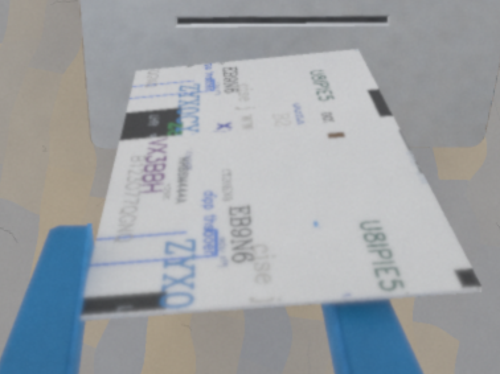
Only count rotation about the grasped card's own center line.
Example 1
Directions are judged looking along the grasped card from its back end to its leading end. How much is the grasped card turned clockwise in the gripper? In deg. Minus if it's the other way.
-7

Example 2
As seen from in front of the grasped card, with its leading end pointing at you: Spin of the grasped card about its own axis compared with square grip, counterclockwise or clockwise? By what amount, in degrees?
7° clockwise
